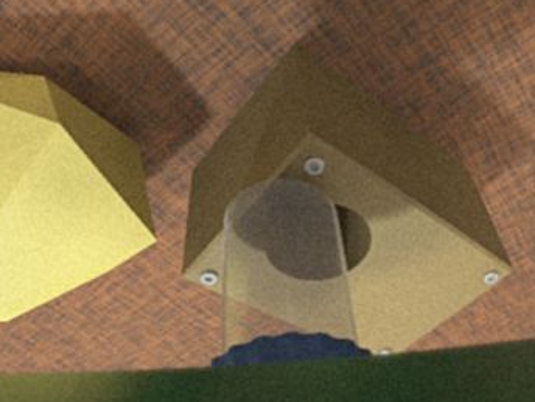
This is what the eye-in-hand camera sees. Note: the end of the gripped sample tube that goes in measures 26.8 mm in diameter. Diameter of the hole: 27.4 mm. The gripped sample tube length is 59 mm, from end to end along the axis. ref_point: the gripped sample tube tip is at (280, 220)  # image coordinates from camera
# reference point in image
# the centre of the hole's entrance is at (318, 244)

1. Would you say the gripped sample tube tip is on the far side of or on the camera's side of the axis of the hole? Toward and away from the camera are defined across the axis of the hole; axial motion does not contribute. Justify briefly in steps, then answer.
Tip at (280, 220), hole at (318, 244)
Gap along the axis ≈ 1.3 mm
Pushed straight in, it lands at (280, 216)
Its miss has a component of 31.7 px towards the camera
Scale that way ≈ 2.97 px/mm
Offset = 31.7 / 2.97 = 10.7 mm
Answer: Camera's side
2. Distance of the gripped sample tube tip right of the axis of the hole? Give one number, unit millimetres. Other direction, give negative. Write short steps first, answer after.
Tip at (280, 220), hole at (318, 244)
Gap along the axis ≈ 1.3 mm
Pushed straight in, it lands at (280, 216)
Its miss has a component of 34.9 px left
Scale that way ≈ 4.07 px/mm
Offset = 34.9 / 4.07 = 8.6 mm
Answer: -8.6
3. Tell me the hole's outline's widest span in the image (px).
108 px
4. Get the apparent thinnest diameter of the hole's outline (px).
76 px
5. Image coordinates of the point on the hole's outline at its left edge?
(264, 250)
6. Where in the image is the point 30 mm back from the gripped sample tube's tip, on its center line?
(287, 320)
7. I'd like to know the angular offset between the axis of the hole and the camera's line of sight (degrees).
45°
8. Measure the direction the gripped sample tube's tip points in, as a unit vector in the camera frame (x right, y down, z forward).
[-0.03, -0.73, 0.69]
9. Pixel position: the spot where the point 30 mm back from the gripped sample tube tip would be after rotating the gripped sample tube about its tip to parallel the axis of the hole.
(287, 320)
